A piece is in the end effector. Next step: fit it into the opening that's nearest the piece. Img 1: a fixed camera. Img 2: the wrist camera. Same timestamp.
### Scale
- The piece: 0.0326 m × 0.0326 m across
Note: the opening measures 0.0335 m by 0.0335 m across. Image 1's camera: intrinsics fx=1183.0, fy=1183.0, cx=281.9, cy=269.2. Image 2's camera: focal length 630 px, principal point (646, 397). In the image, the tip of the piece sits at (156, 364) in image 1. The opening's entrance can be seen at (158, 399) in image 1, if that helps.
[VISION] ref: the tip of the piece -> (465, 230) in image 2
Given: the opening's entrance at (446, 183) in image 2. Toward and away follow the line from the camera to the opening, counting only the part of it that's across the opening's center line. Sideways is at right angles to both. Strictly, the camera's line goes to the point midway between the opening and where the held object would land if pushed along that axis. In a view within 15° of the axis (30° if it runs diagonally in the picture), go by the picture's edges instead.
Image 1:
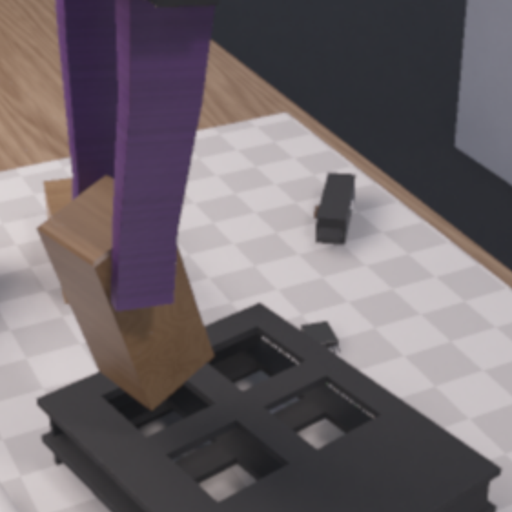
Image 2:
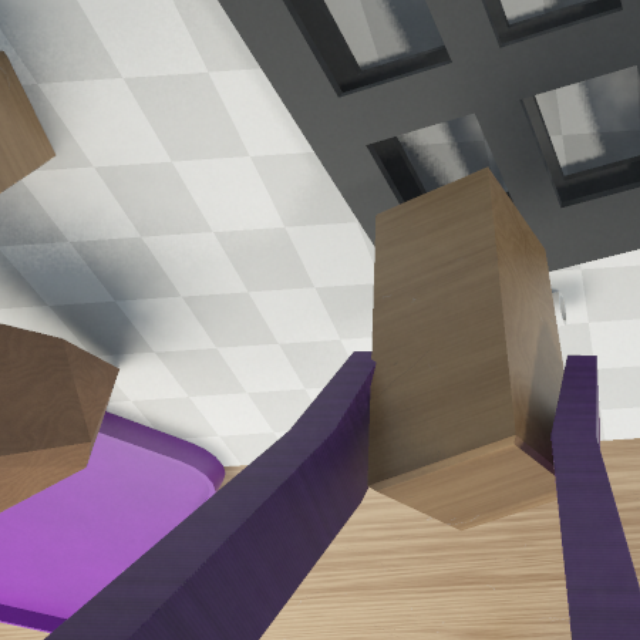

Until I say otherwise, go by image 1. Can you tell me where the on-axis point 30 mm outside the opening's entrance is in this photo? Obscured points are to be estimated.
(154, 338)
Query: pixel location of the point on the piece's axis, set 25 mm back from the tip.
(140, 322)
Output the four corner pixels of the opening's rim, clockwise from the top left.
(100, 395), (169, 365), (216, 403), (146, 436)
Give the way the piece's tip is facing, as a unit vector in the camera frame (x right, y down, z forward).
[0.17, 0.69, 0.70]
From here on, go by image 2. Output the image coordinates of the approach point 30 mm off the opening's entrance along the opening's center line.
(426, 234)
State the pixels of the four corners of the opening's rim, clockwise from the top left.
(365, 145), (474, 113), (520, 219), (423, 245)
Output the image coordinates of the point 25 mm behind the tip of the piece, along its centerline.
(470, 299)
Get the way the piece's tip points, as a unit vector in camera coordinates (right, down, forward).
[-0.20, -0.84, 0.50]
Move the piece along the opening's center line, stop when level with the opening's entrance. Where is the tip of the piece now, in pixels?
(478, 191)
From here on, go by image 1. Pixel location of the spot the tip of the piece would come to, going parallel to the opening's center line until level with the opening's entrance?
(159, 413)
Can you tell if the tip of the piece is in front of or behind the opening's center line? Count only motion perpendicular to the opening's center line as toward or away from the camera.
In front
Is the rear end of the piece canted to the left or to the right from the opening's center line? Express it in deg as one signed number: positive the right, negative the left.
-11
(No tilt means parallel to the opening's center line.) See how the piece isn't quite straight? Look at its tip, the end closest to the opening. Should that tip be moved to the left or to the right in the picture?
Left
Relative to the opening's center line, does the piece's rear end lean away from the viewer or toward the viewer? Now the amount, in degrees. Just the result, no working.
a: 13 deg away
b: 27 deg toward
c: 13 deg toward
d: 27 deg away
c
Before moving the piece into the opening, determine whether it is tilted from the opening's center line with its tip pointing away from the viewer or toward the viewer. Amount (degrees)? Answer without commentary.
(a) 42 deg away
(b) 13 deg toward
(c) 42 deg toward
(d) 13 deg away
d
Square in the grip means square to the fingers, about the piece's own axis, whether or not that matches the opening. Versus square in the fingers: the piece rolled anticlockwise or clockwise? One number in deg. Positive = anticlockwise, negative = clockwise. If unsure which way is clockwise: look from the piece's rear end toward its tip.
+18
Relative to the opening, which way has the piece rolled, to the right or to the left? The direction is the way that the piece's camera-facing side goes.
Right
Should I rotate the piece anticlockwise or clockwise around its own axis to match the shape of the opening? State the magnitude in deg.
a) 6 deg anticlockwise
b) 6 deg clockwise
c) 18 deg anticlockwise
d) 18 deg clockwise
b
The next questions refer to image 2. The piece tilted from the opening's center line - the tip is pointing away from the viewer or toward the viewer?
Toward
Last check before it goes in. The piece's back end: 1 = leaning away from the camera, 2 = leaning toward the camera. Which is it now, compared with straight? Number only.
1
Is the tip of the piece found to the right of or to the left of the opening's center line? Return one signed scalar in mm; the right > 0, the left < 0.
+9.0
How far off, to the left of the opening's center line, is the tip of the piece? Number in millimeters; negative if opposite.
-9.0
